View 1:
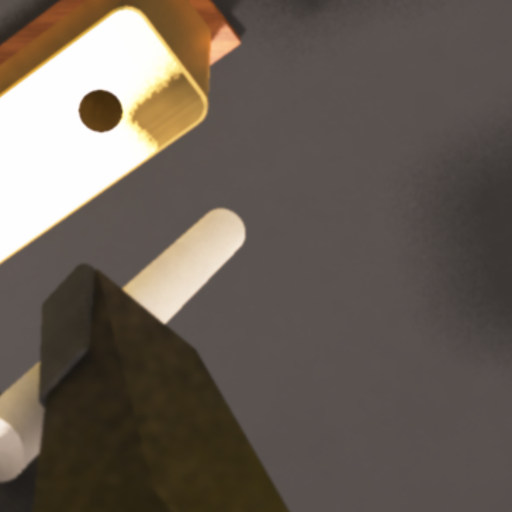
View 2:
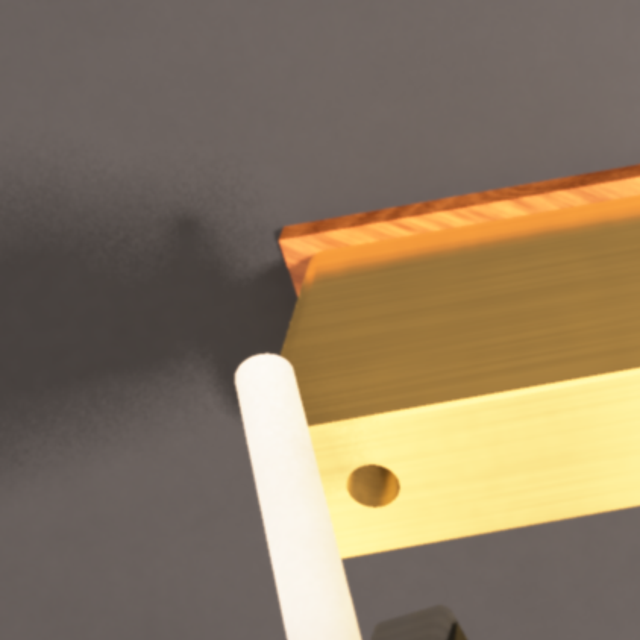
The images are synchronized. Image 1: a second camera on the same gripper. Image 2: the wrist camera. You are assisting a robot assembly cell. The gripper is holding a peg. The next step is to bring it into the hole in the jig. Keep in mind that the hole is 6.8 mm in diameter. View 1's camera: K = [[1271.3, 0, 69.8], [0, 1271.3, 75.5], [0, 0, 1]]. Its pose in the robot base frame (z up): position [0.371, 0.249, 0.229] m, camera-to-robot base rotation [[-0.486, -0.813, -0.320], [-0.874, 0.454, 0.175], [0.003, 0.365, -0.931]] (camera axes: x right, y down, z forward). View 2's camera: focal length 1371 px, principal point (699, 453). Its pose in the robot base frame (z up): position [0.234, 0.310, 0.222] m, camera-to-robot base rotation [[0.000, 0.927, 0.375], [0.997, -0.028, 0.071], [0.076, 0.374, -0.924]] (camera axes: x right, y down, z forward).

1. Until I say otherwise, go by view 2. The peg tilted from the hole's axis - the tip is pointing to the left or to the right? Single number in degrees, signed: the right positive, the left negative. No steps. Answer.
-17.1
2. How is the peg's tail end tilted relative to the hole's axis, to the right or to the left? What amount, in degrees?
17.1° right
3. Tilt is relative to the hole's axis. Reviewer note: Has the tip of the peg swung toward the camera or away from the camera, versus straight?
The tip has swung 4.4° toward the camera.
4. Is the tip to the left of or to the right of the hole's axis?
left
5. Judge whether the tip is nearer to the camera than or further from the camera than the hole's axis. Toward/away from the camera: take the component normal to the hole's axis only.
nearer
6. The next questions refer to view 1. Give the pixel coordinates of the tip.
(222, 230)
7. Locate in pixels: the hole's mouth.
(100, 111)
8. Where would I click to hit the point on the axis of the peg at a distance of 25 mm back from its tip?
(161, 289)
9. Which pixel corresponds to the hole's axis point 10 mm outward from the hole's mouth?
(93, 128)
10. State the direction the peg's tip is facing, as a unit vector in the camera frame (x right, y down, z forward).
[0.41, -0.18, 0.89]
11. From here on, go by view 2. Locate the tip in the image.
(264, 377)
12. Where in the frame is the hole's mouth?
(373, 486)
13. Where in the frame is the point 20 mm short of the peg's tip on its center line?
(291, 492)
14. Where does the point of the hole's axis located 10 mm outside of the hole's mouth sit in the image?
(365, 532)
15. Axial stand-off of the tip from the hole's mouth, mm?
8.8 mm
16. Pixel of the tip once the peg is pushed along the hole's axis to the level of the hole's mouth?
(276, 340)
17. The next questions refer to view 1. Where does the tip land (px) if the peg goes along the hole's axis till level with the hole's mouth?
(223, 210)
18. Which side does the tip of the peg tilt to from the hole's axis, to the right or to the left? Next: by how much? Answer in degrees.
17.6° right
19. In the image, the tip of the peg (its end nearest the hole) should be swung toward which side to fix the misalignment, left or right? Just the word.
left
